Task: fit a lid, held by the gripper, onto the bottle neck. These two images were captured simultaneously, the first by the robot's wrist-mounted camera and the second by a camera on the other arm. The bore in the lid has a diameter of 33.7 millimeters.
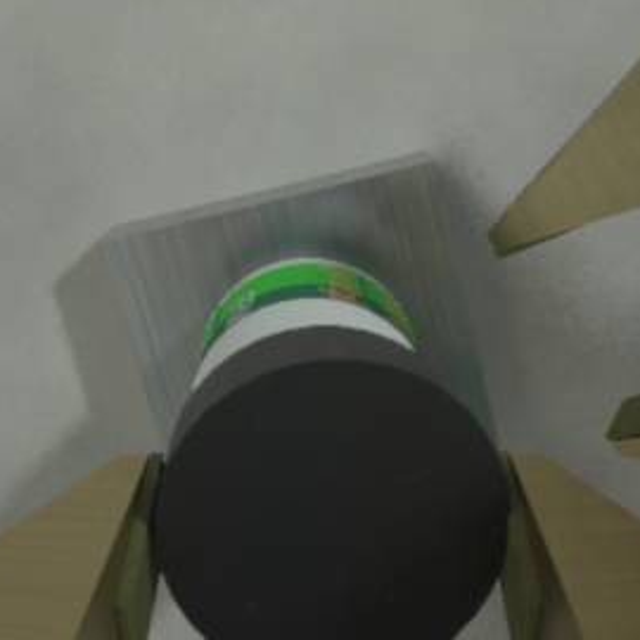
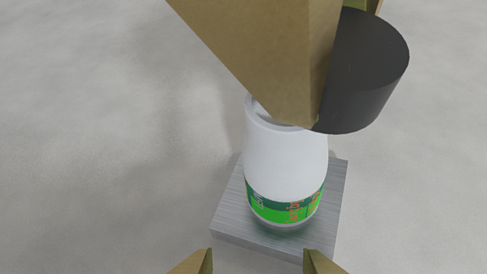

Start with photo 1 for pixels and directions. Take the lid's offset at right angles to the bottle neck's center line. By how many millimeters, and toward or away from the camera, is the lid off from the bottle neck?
13.6 mm toward the camera.

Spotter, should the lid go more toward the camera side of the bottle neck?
No

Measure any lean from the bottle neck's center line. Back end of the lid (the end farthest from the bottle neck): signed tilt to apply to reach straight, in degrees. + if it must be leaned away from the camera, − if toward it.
7°

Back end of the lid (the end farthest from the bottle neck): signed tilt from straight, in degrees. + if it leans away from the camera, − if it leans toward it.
-7°

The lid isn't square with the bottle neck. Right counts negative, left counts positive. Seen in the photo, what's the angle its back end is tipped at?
-2°

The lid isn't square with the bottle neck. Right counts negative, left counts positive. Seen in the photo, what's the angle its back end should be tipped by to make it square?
2°
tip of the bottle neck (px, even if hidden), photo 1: [317, 533]
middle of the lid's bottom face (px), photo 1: [323, 475]
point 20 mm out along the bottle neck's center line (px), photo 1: [322, 612]
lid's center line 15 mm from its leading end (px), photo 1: [332, 518]
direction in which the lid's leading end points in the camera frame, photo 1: [-0.03, 0.06, 1.00]
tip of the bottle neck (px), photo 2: [287, 99]
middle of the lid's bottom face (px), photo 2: [325, 89]
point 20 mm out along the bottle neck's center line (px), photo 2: [289, 54]
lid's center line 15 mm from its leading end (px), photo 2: [337, 53]
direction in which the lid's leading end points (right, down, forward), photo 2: [-0.01, 0.57, 0.82]
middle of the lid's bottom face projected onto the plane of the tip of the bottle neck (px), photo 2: [321, 112]
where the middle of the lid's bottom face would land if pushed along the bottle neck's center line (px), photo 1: [320, 439]
